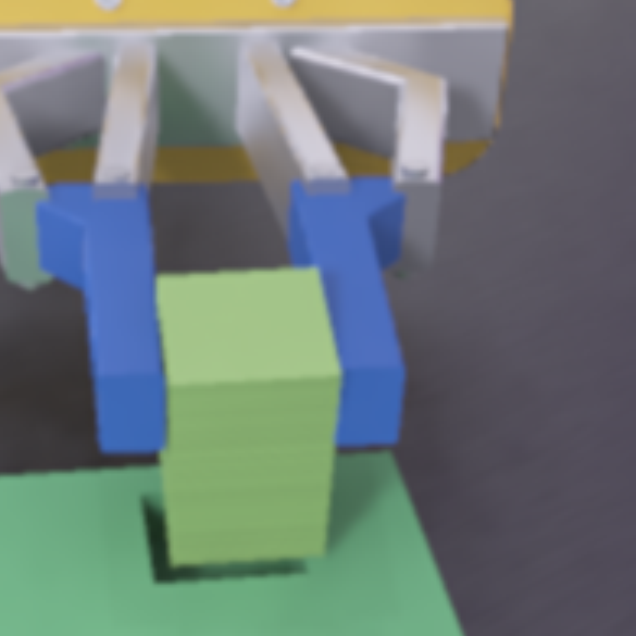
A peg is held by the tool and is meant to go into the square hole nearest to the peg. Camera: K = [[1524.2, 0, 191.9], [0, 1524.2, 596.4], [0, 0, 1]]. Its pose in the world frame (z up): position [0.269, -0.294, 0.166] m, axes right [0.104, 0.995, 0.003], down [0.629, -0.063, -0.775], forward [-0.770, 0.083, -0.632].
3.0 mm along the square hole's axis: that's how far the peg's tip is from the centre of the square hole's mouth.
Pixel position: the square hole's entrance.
(221, 532)

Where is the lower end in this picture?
(239, 505)

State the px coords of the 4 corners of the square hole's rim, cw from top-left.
(139, 493), (283, 484), (308, 573), (153, 584)

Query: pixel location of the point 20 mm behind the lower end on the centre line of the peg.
(242, 410)

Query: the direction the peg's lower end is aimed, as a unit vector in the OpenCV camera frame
[0.00, 0.65, 0.76]

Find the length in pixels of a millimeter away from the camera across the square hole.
3.8

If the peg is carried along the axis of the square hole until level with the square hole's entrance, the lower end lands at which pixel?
(239, 520)

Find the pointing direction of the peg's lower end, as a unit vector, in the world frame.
[-0.18, 0.02, -0.98]

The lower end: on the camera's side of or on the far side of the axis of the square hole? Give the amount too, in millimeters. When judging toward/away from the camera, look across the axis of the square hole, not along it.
3.2 mm to the far side

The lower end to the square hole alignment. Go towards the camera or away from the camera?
towards

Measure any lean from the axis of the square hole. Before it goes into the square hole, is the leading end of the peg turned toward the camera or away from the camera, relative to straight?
away

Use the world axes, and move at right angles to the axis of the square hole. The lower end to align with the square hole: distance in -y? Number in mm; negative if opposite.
3.2

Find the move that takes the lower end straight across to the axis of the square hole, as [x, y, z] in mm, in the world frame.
[2.8, -3.2, 0.0]

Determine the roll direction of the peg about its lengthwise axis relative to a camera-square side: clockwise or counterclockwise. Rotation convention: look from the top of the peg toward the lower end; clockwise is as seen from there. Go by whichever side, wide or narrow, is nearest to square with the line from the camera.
counterclockwise
